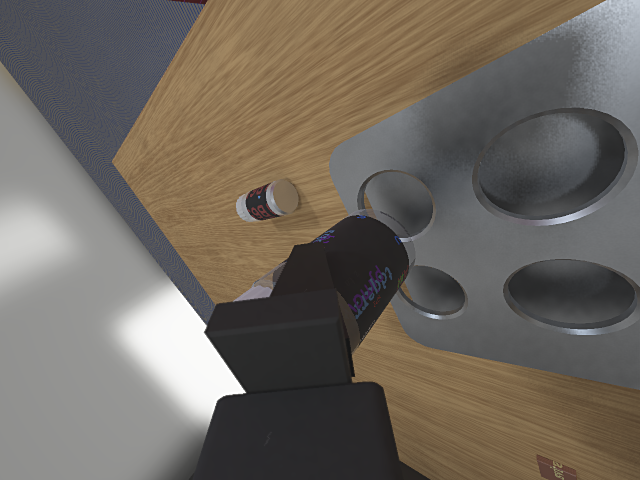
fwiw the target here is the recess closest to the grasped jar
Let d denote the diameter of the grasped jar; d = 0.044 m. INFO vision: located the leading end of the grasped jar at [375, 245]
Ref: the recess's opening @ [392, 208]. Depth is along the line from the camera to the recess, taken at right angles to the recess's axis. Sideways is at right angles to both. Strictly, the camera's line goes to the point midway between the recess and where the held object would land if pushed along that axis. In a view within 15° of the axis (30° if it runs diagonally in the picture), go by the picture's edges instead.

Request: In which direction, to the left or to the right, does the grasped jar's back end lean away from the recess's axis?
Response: left
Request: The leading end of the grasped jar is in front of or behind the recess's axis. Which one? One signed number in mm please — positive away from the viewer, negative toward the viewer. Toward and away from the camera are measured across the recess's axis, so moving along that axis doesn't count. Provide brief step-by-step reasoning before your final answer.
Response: Leading end at [375, 245], recess at [392, 208]
Gap along the axis ≈ 34.3 mm
Pushed straight in, it lands at [398, 216]
Its miss has a component of 3.0 px away from the viewer
Scale that way ≈ 1.36 px/mm
Offset = 3.0 / 1.36 = 2.2 mm
Answer: 2.2
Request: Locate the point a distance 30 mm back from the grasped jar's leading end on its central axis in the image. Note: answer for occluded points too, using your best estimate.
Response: [345, 276]
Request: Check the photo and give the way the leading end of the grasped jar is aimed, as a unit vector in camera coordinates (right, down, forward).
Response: [0.62, -0.45, 0.64]
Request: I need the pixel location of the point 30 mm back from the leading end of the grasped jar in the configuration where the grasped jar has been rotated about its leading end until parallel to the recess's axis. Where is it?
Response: [348, 281]
